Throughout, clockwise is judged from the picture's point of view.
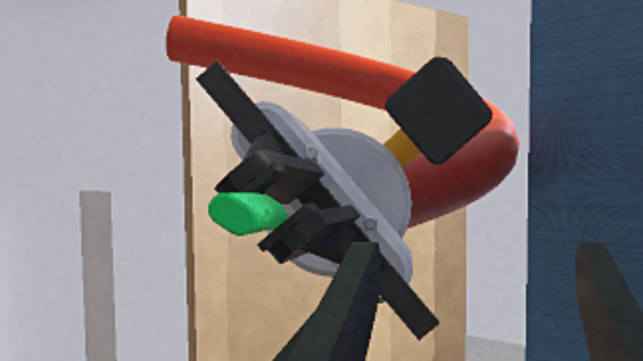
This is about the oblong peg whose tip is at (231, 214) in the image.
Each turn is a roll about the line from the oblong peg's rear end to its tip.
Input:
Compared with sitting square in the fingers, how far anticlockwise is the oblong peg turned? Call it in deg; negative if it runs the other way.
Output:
17
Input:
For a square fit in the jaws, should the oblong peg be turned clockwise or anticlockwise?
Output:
Clockwise
